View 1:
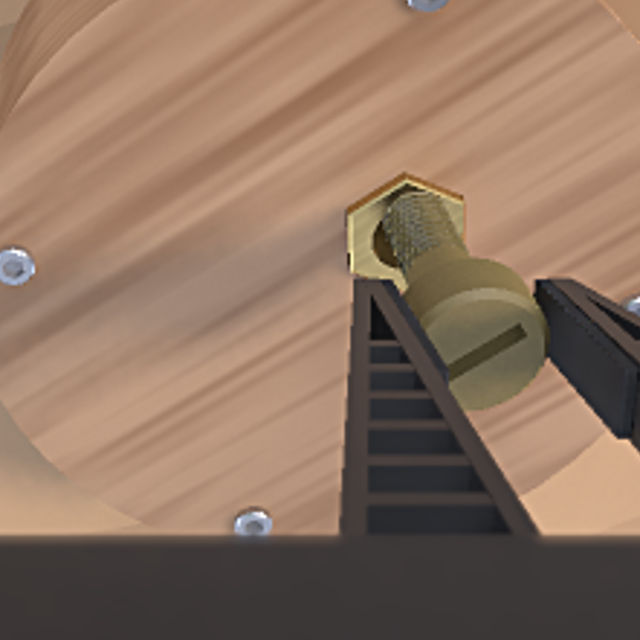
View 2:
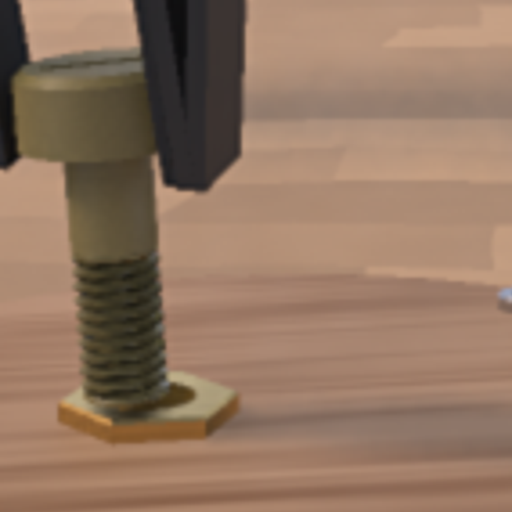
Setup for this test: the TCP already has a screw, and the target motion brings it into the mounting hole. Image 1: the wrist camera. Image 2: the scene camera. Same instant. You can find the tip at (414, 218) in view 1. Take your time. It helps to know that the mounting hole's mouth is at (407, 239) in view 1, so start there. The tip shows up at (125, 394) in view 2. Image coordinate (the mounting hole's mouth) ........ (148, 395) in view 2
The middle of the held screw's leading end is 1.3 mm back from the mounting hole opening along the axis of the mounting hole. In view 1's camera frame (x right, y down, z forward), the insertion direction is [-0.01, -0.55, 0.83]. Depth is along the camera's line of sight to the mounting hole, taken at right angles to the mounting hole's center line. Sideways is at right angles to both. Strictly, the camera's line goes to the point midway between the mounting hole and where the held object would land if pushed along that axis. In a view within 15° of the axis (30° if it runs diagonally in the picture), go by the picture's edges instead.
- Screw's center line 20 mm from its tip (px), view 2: (112, 219)
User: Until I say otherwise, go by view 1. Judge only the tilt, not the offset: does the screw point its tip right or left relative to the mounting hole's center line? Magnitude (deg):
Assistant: 3° left
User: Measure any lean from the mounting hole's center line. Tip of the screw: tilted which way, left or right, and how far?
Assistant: 3° to the left
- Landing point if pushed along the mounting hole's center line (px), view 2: (126, 405)
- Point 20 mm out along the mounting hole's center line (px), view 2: (144, 222)
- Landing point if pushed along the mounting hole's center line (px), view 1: (412, 214)
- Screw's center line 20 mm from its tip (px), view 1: (446, 287)
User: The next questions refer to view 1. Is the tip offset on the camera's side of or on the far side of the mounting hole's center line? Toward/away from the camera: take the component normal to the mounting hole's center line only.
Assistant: Camera's side
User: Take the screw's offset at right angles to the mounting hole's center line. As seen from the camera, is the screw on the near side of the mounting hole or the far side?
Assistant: near
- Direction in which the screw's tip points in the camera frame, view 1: [-0.05, -0.53, 0.85]
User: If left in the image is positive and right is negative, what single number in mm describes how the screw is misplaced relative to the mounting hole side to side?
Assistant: -2.0 mm
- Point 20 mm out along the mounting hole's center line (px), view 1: (432, 310)
